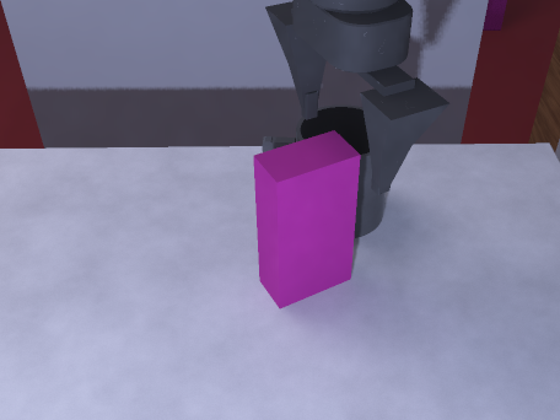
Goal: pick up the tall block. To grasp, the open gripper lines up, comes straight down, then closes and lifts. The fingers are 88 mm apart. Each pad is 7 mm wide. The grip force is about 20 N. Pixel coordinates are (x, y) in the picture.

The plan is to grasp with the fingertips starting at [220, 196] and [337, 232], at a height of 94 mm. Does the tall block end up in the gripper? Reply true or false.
false
